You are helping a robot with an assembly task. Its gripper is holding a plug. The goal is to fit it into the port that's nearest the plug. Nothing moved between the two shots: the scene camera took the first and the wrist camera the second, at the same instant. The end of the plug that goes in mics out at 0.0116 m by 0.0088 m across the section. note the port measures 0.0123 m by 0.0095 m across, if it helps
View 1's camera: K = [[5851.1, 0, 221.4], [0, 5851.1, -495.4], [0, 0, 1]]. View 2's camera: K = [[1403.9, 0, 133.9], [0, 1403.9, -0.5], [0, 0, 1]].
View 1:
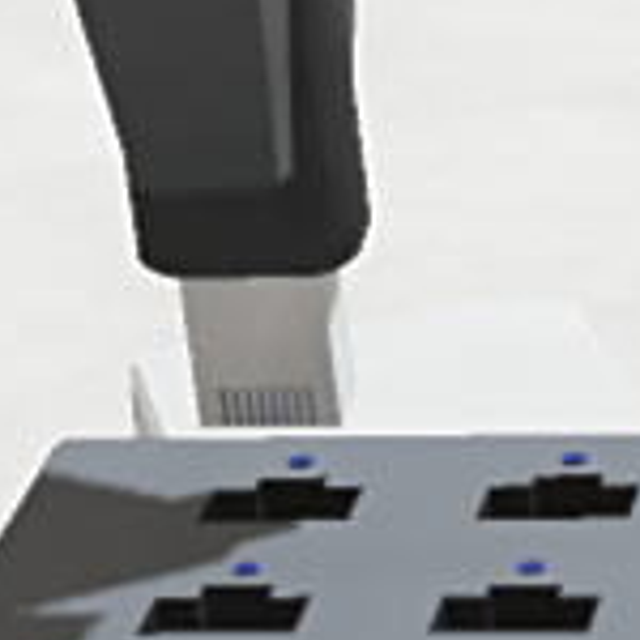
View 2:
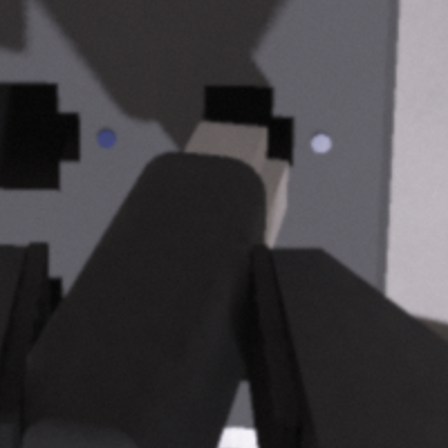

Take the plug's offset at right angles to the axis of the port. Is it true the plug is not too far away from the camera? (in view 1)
Yes
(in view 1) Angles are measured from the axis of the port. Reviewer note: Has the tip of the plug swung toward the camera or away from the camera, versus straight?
The tip has swung 10° away from the camera.
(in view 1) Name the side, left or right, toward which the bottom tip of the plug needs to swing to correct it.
left
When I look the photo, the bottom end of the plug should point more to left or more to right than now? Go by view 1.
left
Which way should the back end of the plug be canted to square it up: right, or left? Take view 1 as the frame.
It should be canted right.
